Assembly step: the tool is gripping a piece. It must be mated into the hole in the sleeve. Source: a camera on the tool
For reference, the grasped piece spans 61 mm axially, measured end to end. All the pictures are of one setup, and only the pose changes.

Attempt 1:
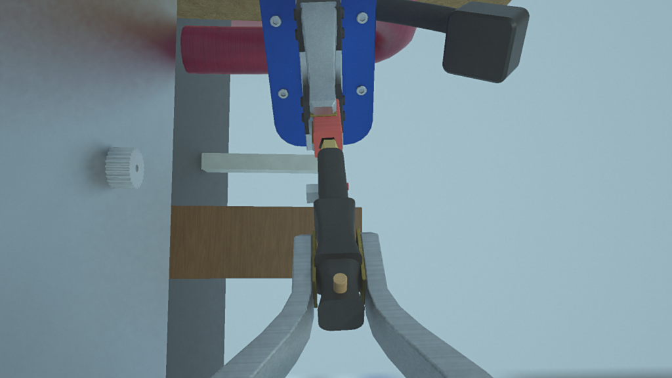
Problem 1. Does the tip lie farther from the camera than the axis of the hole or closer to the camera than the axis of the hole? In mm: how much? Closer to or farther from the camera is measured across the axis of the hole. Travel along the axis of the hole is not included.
4.4 mm closer
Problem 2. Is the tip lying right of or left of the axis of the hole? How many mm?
0.4 mm right
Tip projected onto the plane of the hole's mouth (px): (328, 132)

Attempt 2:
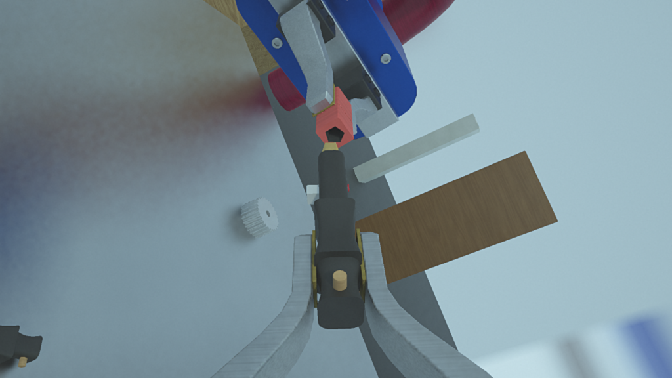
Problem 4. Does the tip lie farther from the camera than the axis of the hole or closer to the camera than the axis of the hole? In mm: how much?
1.5 mm closer
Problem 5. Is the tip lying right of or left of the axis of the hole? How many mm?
1.4 mm left
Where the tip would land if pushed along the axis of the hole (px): (330, 131)

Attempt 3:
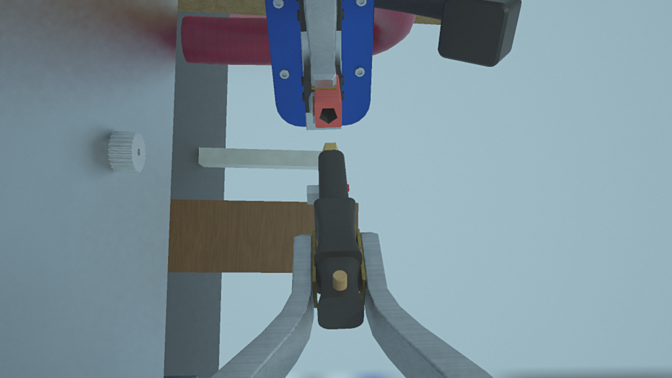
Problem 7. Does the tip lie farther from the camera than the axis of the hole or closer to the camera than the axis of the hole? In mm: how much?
0.0 mm
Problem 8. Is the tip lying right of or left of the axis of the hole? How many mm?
0.0 mm
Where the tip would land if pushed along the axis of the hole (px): (328, 115)

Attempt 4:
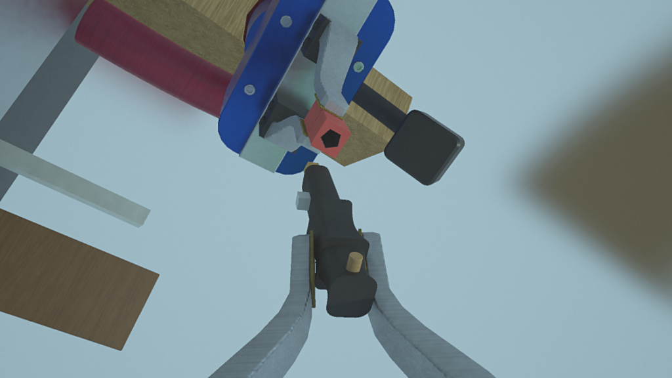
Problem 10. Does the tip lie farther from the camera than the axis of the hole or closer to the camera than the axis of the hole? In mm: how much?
7.2 mm farther
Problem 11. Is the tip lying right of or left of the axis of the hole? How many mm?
8.4 mm left
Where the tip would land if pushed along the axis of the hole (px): (311, 167)

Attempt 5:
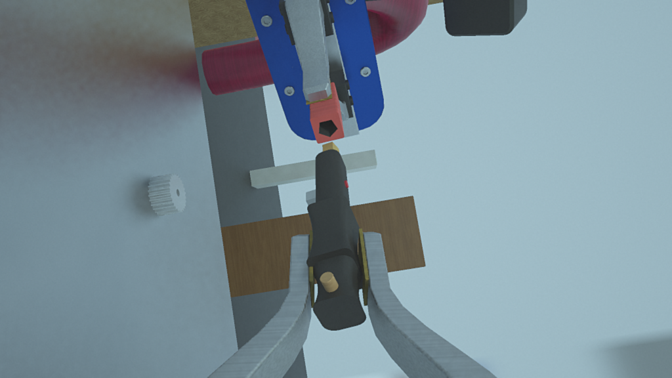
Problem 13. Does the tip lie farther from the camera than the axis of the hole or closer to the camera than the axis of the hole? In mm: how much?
1.6 mm farther
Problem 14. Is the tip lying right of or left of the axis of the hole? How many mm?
0.2 mm right
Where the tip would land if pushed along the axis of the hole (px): (328, 132)

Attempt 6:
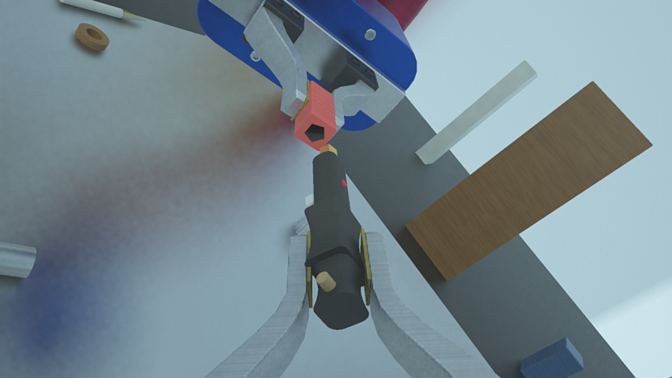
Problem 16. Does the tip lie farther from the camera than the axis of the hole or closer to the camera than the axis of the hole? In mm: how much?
6.2 mm farther
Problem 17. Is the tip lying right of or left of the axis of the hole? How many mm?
3.5 mm right
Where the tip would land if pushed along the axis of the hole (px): (327, 150)

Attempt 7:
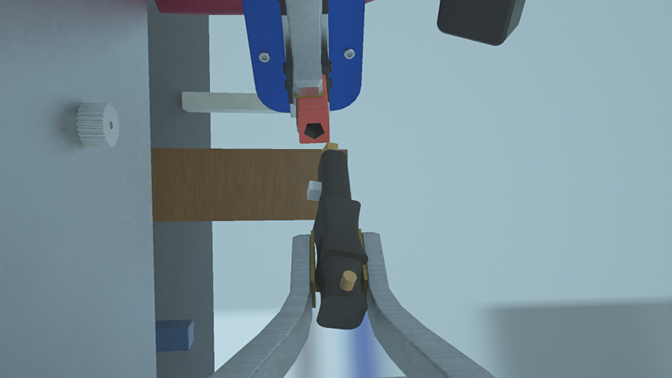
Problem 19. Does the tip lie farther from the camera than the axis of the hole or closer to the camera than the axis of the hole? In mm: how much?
6.2 mm farther
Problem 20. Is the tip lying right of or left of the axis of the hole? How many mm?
4.7 mm right
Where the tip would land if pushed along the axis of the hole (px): (330, 145)

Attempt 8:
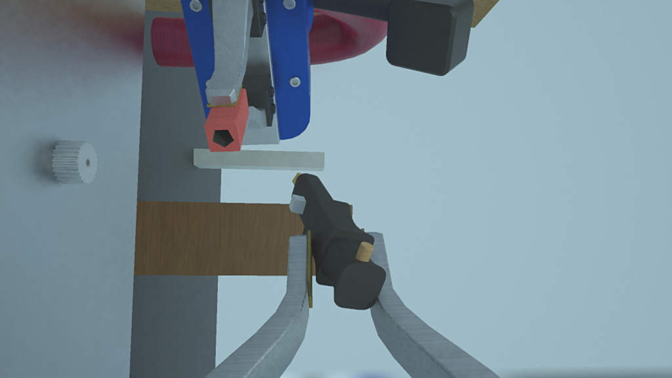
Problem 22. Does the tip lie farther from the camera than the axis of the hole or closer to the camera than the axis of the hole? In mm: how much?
9.8 mm farther
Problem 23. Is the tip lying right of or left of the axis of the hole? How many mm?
25.0 mm right
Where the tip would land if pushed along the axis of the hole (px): (300, 177)
